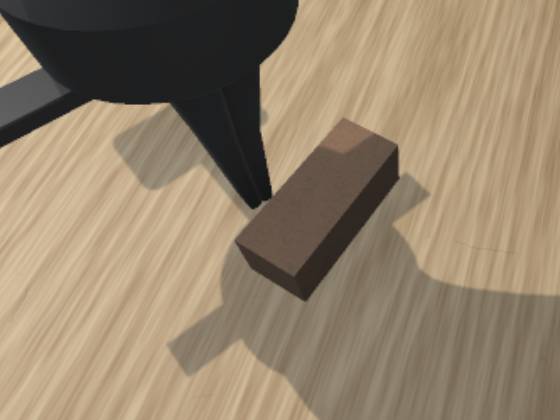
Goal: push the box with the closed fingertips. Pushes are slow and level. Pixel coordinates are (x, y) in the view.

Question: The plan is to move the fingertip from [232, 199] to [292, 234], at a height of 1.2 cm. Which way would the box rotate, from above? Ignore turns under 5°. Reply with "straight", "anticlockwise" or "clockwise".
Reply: anticlockwise
